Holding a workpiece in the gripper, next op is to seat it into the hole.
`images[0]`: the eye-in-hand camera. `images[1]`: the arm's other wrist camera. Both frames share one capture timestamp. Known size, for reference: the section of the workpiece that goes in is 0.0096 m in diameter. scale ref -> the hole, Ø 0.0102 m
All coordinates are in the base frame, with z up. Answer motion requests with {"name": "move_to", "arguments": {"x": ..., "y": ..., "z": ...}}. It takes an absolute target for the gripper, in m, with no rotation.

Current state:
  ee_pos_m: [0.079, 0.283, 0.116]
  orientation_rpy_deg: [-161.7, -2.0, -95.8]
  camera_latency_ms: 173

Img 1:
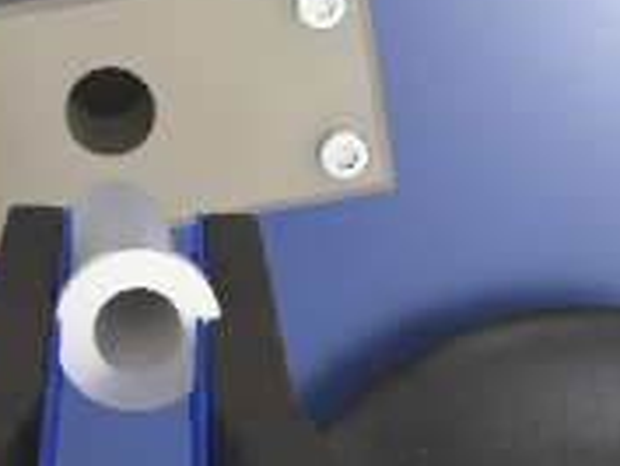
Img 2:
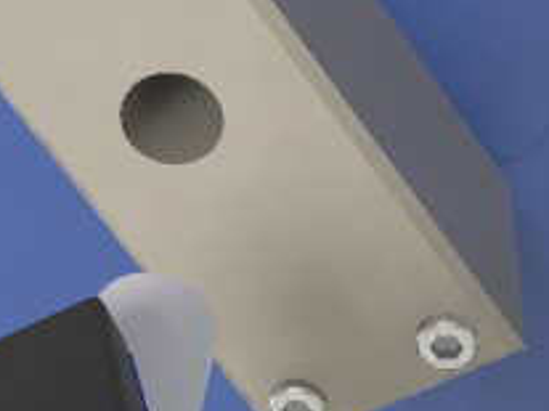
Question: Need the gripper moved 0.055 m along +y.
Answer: {"name": "move_to", "arguments": {"x": 0.079, "y": 0.338, "z": 0.116}}
